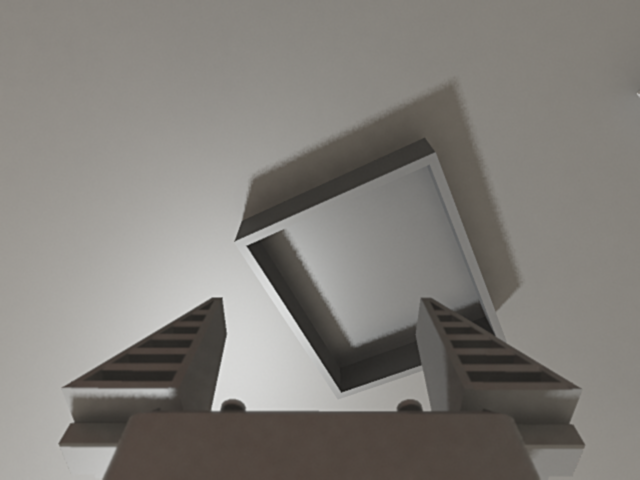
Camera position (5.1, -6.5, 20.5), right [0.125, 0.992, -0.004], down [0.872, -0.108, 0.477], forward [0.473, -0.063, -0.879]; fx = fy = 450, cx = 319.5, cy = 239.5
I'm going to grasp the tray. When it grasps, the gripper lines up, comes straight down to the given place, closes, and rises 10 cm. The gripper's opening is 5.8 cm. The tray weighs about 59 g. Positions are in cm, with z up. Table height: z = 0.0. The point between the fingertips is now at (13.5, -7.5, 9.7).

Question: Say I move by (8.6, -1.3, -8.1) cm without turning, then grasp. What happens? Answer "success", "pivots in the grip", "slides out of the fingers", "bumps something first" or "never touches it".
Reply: success

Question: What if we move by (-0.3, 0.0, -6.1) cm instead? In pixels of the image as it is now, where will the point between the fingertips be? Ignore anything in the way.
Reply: (320, 219)
